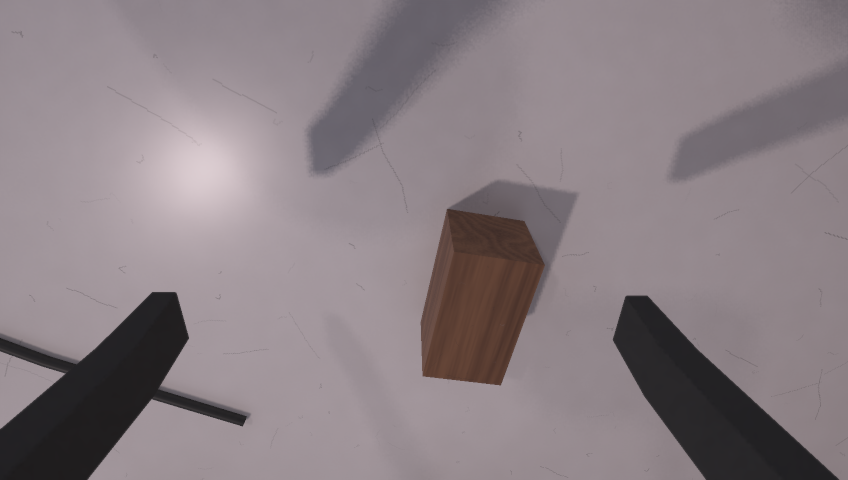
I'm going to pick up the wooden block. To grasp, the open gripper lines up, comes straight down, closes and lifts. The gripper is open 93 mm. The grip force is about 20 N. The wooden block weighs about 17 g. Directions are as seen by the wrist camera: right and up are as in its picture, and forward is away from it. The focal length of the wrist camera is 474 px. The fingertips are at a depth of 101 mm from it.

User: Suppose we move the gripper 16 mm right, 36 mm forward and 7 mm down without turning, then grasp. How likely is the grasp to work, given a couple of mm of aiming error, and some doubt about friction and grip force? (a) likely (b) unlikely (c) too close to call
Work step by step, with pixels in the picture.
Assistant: Open fingertips: (302, 319) and (621, 321)
Their height above the table: 22 mm
Way in: clear.
The fingers overlap it by 4 mm from their tips.
Width at the pads: 25 mm
Once gripped, the pads press on it about 5° from head-on.
Weight: about 17 g
Center of mass: (474, 297), 2 mm horizontally from the middle of where it's gripped
The pads can hold that.
Answer: a
